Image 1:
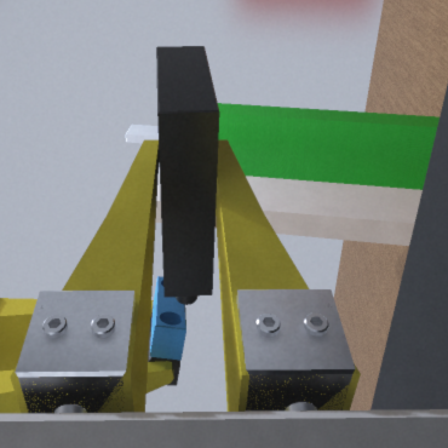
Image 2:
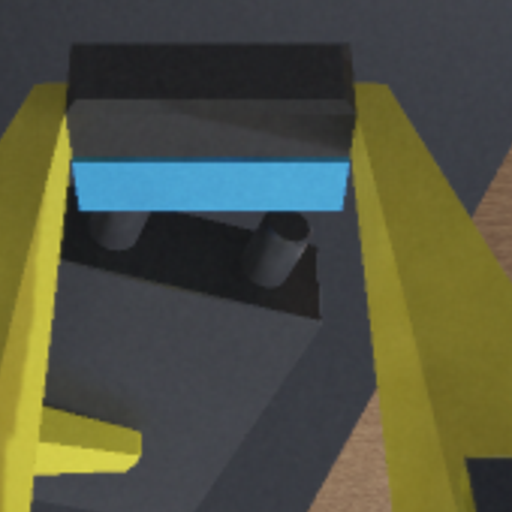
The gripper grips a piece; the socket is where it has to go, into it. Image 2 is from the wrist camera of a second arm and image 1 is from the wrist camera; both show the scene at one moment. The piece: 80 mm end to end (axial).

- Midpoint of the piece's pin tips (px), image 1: [184, 271]
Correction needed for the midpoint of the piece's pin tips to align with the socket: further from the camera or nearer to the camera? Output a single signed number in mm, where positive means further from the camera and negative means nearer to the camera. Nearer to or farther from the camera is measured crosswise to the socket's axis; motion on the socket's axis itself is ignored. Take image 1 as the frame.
-0.6
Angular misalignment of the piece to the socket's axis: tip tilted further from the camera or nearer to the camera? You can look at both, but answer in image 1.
Further
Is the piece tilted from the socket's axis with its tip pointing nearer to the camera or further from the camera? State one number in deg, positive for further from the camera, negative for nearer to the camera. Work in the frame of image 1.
20
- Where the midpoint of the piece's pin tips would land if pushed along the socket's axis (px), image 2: [212, 158]
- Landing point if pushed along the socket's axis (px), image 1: [179, 300]
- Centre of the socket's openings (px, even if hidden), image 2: [210, 178]
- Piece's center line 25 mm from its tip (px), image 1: [184, 219]
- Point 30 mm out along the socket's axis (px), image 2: [210, 282]
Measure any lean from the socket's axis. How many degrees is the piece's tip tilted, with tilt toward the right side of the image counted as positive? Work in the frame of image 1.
7°
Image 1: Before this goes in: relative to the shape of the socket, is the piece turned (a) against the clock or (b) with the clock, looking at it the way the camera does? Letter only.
a
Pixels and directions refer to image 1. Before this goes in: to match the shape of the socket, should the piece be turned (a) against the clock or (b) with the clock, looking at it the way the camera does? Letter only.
b
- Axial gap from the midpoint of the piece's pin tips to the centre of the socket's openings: 12.3 mm
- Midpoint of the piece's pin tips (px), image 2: [212, 204]
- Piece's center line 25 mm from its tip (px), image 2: [161, 302]
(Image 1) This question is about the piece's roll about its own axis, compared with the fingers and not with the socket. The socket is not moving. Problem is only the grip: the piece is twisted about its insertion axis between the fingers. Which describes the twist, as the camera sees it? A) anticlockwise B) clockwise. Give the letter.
A
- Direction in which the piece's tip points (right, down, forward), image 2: [0.33, -0.67, -0.66]
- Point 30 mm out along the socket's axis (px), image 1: [183, 226]
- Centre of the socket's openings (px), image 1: [170, 300]
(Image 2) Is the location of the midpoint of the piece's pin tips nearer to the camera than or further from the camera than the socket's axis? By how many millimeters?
3.3 mm further
